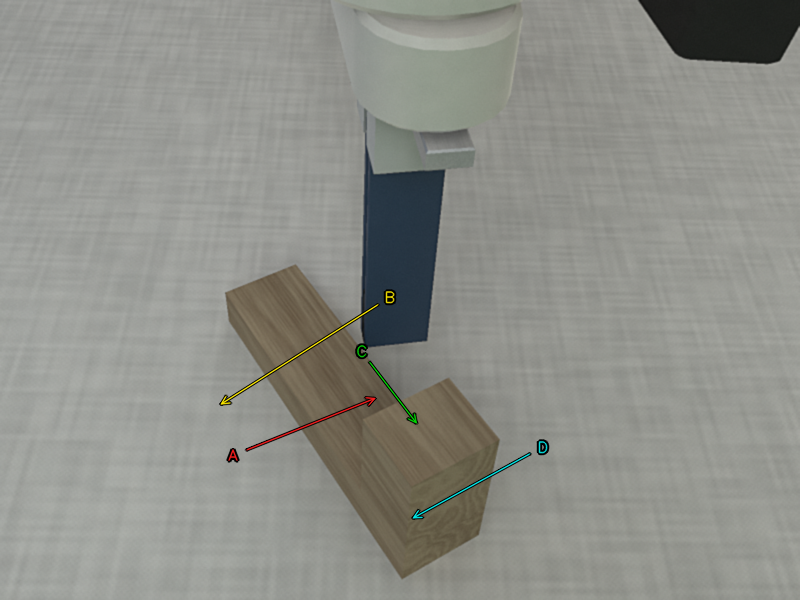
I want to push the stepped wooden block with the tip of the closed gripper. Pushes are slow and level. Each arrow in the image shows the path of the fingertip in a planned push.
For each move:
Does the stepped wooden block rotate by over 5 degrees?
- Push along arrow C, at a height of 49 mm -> No
